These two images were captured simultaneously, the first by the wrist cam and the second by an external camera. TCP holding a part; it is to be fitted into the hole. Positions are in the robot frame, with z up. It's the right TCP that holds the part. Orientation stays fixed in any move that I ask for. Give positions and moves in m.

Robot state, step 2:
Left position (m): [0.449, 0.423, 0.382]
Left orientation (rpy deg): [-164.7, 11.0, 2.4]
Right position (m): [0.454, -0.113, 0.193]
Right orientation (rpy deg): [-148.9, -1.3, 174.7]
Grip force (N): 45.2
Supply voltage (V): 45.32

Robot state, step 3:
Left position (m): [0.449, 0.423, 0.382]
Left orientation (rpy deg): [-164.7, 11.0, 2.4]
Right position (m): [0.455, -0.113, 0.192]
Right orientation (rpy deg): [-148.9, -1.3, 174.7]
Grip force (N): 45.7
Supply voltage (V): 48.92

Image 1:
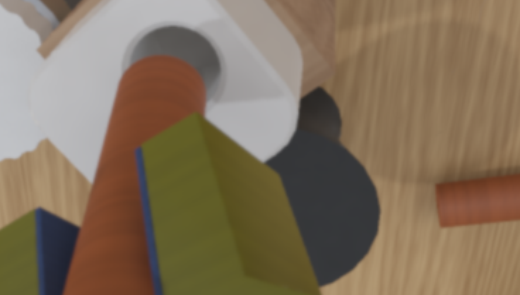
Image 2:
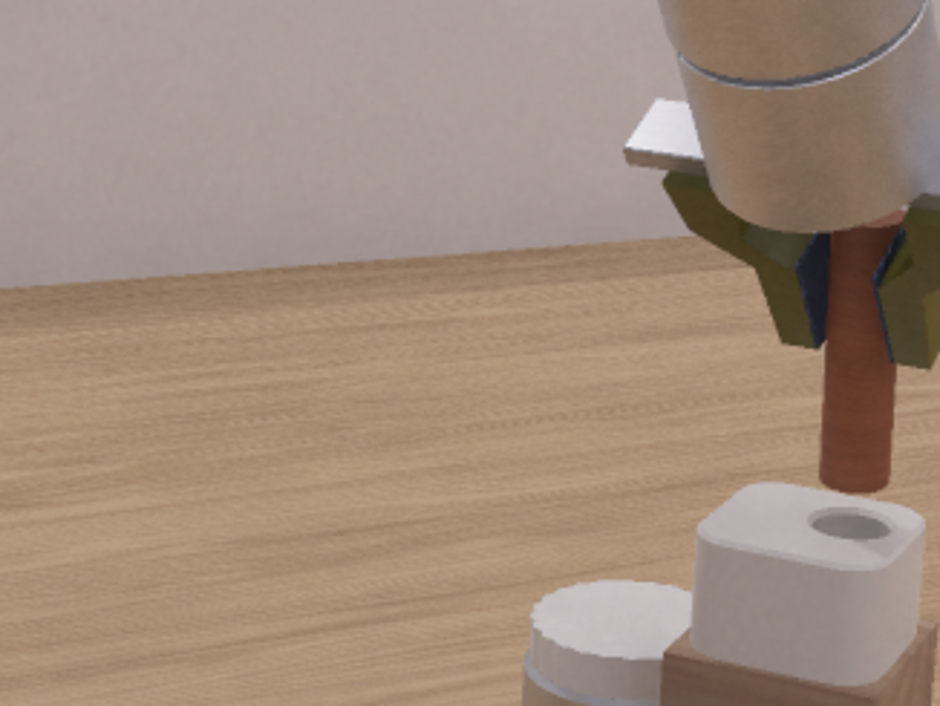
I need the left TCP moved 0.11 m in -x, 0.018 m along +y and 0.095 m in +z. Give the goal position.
[0.339, 0.441, 0.477]

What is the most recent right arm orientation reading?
[-148.9, -1.3, 174.7]
